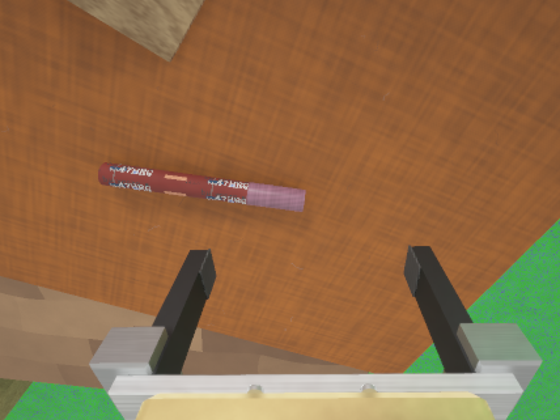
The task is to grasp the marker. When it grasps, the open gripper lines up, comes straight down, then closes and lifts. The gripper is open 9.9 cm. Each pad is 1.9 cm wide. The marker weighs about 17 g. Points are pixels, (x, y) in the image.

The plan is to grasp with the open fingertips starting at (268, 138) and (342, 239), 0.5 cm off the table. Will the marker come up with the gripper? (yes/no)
no
